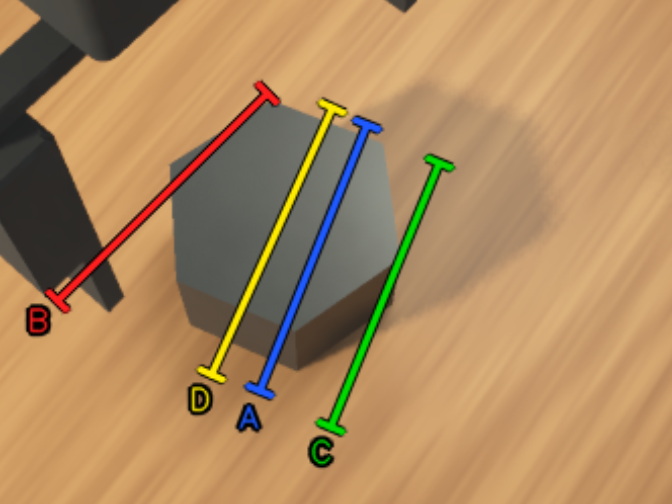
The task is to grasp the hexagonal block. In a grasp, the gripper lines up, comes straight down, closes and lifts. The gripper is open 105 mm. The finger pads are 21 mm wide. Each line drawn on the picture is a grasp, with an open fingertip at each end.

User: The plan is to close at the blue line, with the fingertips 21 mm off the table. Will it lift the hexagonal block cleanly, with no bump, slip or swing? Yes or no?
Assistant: Yes
